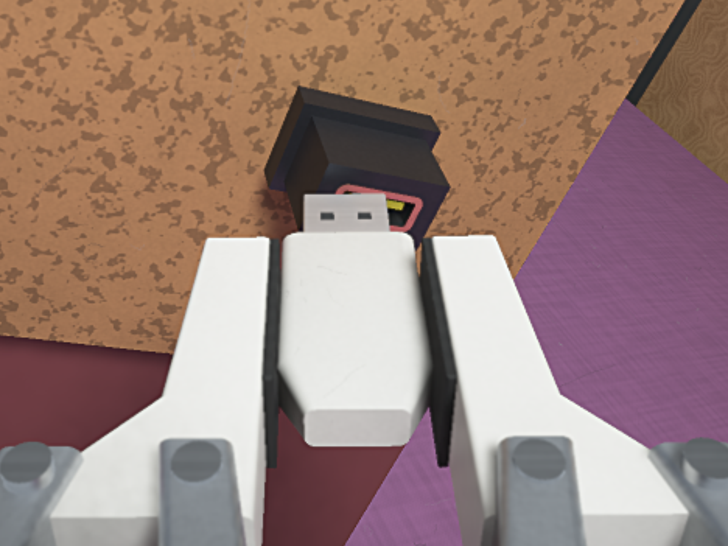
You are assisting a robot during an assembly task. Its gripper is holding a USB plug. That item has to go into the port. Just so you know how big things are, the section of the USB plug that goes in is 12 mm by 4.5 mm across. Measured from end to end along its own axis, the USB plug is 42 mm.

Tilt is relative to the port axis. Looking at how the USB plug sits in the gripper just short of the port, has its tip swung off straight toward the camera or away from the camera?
Its tip has swung 7° away from the camera.

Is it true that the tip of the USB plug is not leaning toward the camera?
Yes

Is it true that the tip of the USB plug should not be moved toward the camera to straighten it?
No

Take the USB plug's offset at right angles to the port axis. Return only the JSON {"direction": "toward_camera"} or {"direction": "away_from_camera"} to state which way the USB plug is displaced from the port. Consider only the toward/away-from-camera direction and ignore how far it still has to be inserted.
{"direction": "toward_camera"}

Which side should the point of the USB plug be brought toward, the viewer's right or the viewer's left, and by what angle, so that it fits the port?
The viewer's left, 10°

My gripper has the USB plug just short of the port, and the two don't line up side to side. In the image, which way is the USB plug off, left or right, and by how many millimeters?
Left, 4 mm

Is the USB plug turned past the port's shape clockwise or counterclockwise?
counterclockwise

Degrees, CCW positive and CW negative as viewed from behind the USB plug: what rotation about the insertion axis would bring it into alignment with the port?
-21°

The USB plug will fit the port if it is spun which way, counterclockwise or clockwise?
clockwise
